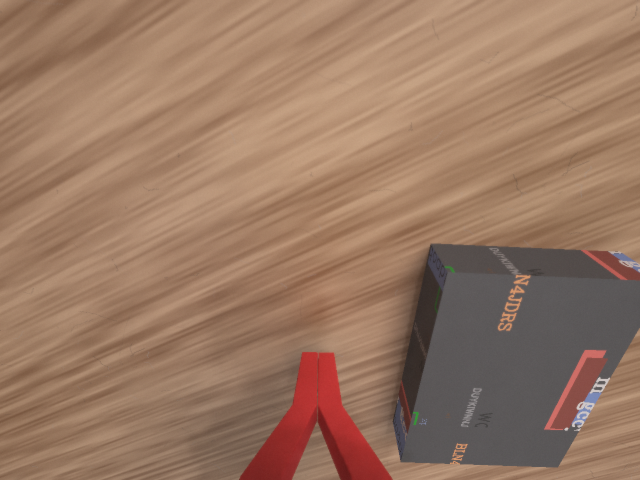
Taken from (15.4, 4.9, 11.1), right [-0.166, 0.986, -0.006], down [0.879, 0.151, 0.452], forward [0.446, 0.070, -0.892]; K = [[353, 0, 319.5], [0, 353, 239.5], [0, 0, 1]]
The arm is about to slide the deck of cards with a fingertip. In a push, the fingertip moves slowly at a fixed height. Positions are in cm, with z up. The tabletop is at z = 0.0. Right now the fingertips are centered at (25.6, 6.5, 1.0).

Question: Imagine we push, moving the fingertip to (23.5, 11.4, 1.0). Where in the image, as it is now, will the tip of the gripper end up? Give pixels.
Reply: (456, 337)

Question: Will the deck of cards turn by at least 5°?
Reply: Yes

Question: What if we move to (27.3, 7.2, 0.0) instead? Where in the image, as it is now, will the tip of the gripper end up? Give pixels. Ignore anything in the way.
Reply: (326, 373)

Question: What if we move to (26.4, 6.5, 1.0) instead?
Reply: (314, 375)

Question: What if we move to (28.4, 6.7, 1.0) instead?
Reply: (311, 410)
